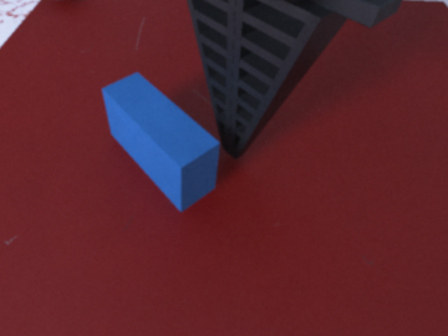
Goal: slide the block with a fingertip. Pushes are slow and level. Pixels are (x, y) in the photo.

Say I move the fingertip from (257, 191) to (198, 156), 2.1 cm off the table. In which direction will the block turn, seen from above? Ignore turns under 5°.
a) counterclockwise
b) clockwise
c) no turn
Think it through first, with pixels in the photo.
In the photo, it goes mostly left.
The center of mass is at (157, 137). Projected to the push's height, it's at (157, 131).
The push's line passes through the center of mass.
Pushing left, through the center of mass, slides it with almost no turn.
Answer: c
